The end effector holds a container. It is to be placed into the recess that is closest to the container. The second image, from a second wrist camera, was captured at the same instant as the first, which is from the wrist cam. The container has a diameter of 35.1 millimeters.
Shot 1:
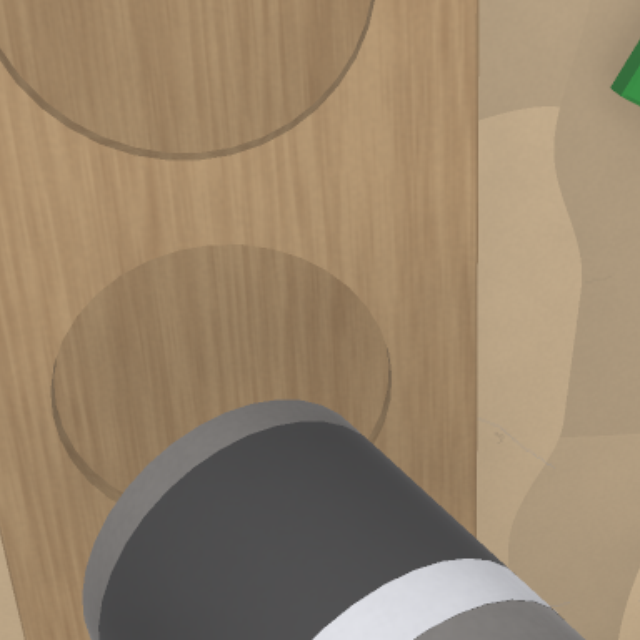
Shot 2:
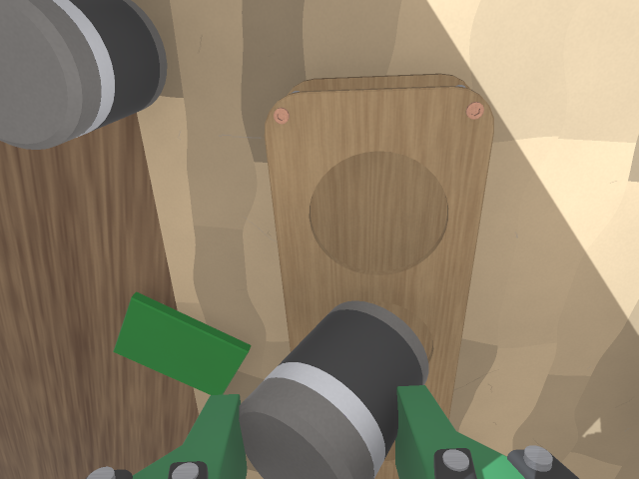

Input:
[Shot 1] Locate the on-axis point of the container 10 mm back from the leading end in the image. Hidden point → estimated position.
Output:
[275, 588]

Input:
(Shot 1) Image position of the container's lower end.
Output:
[232, 532]

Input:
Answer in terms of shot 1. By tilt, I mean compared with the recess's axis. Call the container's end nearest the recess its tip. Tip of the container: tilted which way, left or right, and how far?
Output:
25.9° to the left

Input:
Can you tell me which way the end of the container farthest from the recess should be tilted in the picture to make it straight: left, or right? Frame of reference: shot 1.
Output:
Left

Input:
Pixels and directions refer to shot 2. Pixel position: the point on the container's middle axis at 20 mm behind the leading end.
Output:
[343, 390]

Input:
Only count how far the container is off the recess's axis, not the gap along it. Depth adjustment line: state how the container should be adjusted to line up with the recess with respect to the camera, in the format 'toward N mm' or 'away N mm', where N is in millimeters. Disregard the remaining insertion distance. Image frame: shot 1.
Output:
toward 11 mm

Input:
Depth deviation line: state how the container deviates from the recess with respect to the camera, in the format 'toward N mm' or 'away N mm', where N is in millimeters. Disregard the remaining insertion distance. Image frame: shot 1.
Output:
away 11 mm

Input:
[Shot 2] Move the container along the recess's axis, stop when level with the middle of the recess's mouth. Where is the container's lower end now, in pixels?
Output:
[376, 322]

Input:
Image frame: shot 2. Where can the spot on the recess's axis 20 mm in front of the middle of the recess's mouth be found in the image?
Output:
[374, 393]

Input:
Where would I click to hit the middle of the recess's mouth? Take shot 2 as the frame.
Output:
[374, 346]

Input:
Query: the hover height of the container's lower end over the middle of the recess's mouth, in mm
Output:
11

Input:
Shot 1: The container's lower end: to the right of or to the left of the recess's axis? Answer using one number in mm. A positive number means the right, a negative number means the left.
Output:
1

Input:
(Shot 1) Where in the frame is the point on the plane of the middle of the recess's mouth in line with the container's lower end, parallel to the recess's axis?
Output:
[231, 470]

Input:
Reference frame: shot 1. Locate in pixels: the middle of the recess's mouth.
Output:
[226, 395]

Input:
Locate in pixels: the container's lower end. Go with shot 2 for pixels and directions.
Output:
[376, 346]

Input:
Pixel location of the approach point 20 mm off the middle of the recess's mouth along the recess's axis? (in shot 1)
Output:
[227, 510]

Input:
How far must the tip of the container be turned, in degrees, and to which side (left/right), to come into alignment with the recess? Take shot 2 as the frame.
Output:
25.9 degrees, left
